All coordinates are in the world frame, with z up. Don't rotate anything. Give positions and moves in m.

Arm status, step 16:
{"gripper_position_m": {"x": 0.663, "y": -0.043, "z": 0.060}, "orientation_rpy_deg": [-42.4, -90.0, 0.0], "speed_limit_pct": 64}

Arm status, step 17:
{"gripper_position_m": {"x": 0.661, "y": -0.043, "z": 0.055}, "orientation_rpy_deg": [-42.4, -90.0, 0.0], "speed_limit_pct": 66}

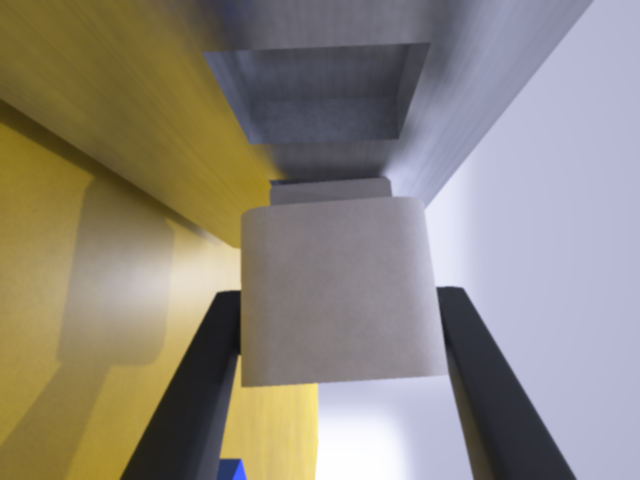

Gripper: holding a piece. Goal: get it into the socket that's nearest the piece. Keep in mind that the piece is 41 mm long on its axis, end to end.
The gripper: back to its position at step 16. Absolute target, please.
{"x": 0.663, "y": -0.043, "z": 0.060}
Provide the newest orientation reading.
[-42.4, -90.0, 0.0]
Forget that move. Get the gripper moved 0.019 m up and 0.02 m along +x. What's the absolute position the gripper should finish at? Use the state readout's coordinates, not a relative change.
{"x": 0.681, "y": -0.043, "z": 0.074}
